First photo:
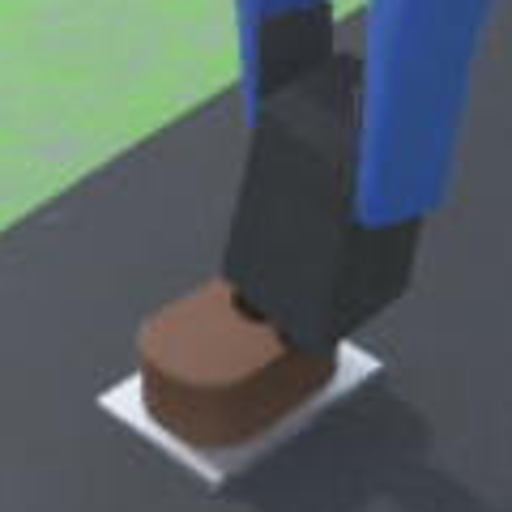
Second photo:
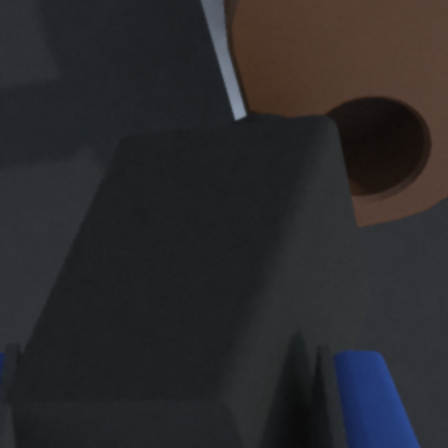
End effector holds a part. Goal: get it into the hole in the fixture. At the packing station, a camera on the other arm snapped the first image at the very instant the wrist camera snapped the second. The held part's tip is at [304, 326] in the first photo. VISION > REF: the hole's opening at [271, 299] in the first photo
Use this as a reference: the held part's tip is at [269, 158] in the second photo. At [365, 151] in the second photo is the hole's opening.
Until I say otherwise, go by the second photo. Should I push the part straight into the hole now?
No. Tilt the part's tail end 14 degrees right and 6 degrees away from the camera, pivoting on its leading end. Shift the part 13.9 mm right and 3.6 mm away from the camera. Then guide it straight in.
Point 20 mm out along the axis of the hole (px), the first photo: [272, 227]
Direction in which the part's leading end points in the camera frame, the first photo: [-0.06, 0.48, 0.87]
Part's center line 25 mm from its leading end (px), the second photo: [231, 256]
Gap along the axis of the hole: 2.1 mm
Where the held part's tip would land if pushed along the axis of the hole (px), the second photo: [268, 150]
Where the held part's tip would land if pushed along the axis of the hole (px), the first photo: [303, 334]
